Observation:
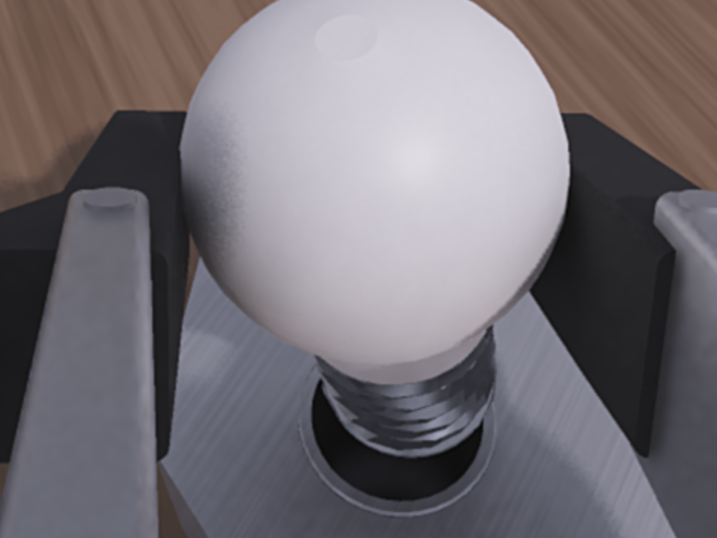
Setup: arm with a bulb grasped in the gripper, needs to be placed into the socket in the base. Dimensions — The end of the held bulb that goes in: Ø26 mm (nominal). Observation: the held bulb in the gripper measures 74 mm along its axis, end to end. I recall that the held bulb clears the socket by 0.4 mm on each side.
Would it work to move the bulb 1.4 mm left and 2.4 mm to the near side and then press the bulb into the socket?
Not yet. Tilt the bulb's top 7 degrees right, pivoting on its lower end. Then make that move, and slide it straight in.

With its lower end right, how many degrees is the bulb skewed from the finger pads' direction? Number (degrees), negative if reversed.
13

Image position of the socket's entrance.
(396, 414)

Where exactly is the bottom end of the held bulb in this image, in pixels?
(409, 376)

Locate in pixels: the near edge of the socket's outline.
(388, 500)

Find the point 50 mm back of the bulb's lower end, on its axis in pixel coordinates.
(373, 184)

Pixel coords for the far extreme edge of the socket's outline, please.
(403, 336)

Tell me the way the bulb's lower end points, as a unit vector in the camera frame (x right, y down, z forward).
[0.18, 0.64, 0.75]

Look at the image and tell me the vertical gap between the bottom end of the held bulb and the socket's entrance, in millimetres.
8.4 mm

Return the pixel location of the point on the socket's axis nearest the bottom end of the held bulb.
(398, 390)

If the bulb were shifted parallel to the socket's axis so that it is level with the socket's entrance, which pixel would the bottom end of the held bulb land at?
(407, 400)

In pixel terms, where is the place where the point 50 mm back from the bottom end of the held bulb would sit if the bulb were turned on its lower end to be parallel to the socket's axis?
(428, 177)
